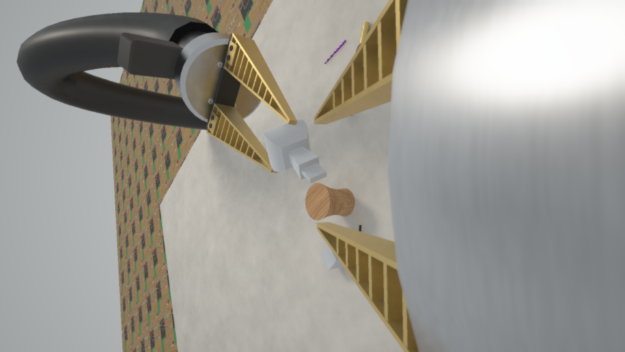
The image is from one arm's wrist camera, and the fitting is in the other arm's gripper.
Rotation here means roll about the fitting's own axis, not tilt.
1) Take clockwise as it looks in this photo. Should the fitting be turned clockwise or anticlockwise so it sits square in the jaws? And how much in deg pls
Clockwise, 31°
